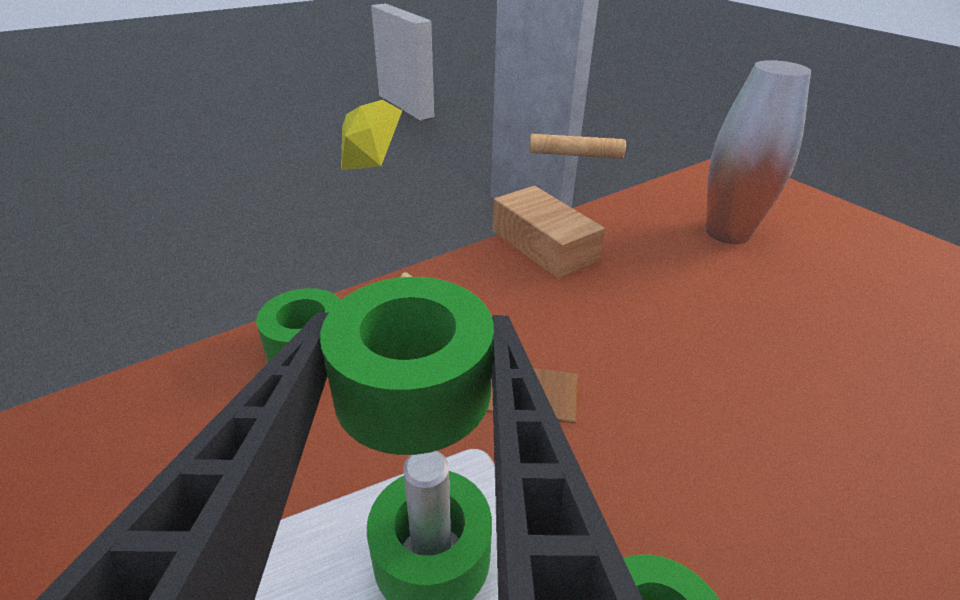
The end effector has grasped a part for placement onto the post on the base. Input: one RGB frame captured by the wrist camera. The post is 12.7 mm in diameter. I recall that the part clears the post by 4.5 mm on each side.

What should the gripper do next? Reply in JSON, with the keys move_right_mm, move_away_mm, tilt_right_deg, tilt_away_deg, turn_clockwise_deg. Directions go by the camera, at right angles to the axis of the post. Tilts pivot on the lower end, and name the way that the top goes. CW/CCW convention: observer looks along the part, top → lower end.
{"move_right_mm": 1.9, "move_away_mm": -1.4, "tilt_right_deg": 0, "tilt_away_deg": 0, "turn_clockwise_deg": 0}
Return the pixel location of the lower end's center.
[413, 391]
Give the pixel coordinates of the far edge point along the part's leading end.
[409, 340]
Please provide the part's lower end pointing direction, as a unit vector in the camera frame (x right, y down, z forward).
[-0.02, 0.79, 0.61]
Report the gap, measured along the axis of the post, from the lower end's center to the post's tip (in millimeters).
28.6
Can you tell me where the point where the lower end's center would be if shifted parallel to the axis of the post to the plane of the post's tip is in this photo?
[418, 462]
